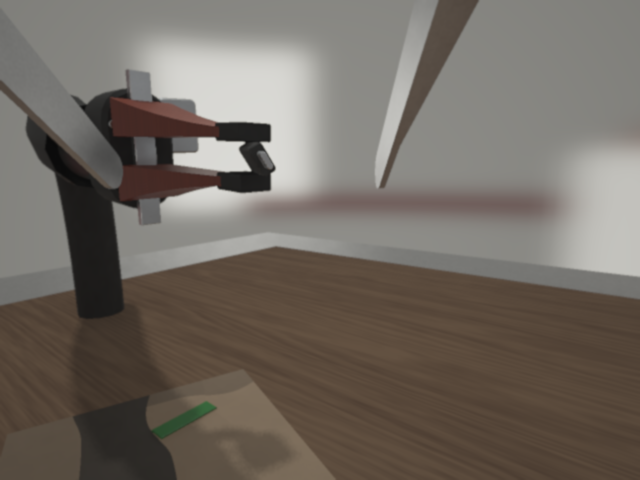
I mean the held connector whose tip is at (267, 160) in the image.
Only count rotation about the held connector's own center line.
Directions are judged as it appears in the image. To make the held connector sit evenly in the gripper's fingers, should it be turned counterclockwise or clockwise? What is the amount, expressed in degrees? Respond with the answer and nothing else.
clockwise, 31.8°
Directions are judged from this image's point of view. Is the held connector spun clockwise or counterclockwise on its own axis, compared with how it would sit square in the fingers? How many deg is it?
counterclockwise, 31.8°
